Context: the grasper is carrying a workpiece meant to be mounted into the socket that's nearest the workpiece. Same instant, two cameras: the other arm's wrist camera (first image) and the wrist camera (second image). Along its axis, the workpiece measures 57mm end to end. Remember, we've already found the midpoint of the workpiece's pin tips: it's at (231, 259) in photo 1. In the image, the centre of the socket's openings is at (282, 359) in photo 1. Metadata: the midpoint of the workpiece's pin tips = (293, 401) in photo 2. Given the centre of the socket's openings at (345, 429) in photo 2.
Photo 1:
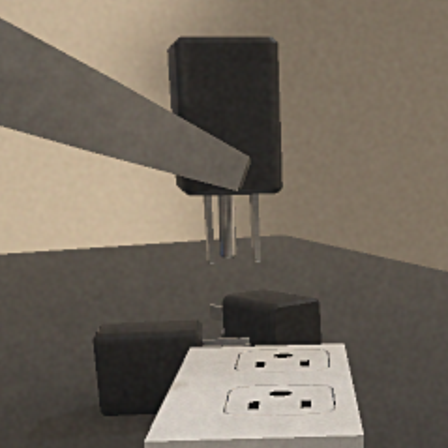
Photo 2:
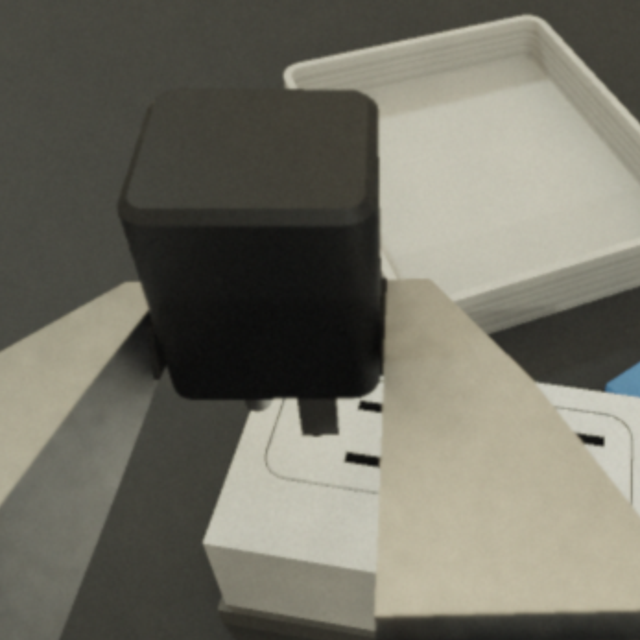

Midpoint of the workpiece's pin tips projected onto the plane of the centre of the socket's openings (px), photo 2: (306, 483)
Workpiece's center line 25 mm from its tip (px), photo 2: (279, 307)
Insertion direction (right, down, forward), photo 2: [-0.02, 0.68, 0.73]
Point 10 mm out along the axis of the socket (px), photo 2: (342, 401)
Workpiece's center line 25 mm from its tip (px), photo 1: (226, 166)
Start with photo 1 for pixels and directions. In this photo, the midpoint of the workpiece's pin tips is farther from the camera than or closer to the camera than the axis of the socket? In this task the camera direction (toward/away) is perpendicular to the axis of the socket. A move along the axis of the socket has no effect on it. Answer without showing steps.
Farther
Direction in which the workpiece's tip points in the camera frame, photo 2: [-0.03, 0.69, 0.73]
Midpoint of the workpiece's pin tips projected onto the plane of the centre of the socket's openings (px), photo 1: (236, 357)
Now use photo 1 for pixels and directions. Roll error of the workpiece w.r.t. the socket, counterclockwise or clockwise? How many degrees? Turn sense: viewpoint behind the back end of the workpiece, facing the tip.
11.1 degrees counterclockwise
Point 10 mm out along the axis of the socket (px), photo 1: (281, 325)
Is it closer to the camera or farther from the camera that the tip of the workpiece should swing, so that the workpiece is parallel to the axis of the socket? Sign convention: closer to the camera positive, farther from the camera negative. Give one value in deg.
0.4
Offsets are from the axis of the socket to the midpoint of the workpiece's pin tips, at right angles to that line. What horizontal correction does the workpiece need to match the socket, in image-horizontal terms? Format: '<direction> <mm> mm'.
right 13.3 mm
